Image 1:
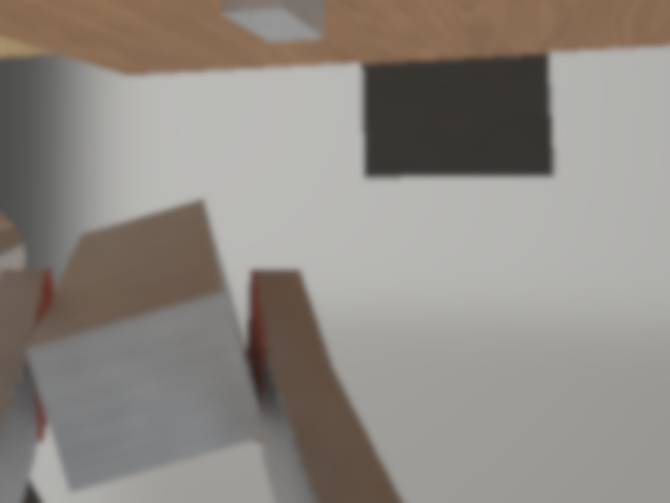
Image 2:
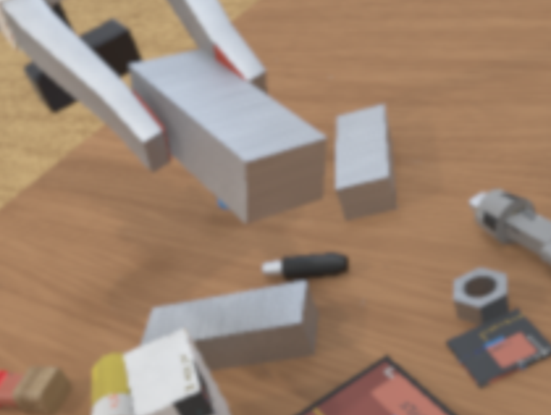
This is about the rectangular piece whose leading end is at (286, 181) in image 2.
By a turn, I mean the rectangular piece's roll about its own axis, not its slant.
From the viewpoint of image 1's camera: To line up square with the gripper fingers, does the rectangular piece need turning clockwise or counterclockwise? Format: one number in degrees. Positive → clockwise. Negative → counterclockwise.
16
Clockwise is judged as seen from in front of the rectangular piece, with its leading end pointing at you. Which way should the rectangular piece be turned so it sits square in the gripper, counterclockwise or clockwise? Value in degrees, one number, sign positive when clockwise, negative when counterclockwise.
-16
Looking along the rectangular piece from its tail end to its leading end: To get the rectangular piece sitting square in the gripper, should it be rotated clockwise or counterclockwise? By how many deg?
16° clockwise
